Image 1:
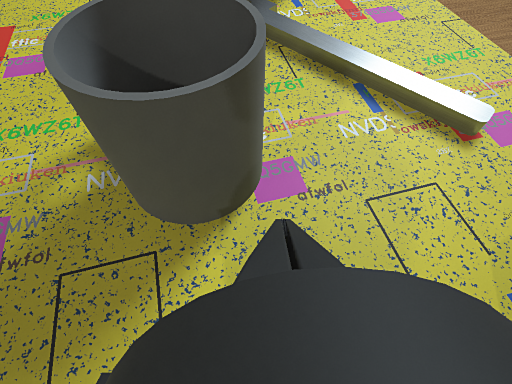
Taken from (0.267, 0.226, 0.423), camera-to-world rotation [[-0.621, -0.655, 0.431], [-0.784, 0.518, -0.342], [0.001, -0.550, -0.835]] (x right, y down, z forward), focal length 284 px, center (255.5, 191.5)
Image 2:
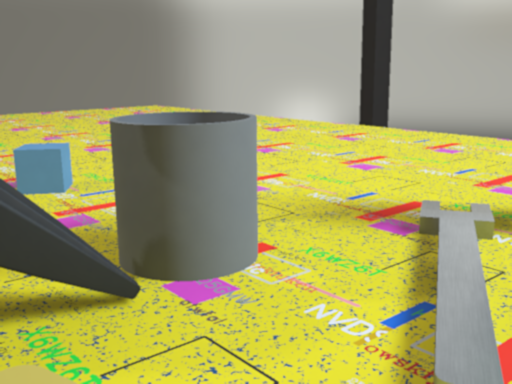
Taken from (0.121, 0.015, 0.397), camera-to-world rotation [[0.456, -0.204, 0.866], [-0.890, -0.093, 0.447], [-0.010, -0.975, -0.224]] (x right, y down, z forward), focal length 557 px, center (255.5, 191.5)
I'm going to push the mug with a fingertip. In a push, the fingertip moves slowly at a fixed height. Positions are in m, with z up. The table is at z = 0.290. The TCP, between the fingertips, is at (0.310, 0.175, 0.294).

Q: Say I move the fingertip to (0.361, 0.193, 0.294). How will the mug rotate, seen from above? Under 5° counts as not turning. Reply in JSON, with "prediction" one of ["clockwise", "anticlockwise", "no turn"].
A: {"prediction": "clockwise"}
